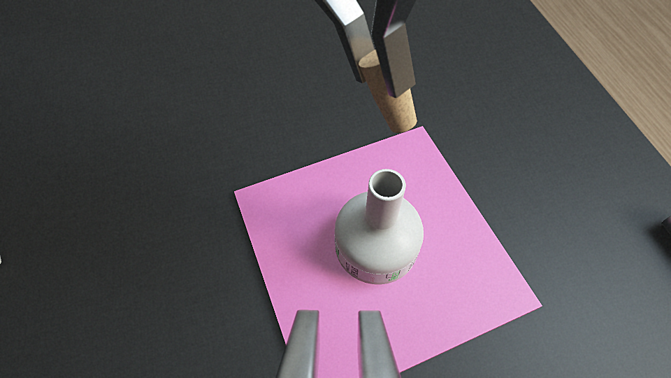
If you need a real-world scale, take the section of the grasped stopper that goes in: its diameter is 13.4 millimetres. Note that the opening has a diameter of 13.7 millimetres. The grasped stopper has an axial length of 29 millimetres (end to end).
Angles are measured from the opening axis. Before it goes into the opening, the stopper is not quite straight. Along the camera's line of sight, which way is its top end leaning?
Away from the camera
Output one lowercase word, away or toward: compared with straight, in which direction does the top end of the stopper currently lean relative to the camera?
away
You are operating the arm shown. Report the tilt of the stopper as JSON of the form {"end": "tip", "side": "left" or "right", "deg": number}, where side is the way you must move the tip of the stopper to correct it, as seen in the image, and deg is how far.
{"end": "tip", "side": "left", "deg": 27}
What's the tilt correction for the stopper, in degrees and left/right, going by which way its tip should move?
27° left
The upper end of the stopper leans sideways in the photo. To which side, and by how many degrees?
Left, 27°
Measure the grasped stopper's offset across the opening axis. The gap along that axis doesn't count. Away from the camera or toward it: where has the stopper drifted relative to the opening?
Away from it
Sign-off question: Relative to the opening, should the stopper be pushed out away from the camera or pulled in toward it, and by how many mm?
In toward the camera, 5 mm
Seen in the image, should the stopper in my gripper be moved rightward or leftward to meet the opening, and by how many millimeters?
Leftward, 2 mm
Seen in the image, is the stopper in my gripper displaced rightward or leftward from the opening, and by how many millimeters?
Rightward, 2 mm
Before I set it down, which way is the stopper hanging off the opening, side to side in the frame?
Right
